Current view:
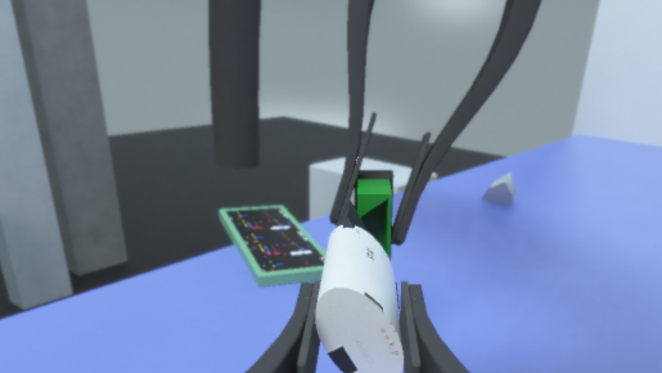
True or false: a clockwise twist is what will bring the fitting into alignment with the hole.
True
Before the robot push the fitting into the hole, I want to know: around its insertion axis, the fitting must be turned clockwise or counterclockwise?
Clockwise
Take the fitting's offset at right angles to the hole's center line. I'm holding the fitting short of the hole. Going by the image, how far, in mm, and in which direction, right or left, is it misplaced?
4 mm, left
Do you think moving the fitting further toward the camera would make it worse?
Yes
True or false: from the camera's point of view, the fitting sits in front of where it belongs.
True
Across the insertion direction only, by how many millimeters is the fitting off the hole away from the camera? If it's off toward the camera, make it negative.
-2 mm
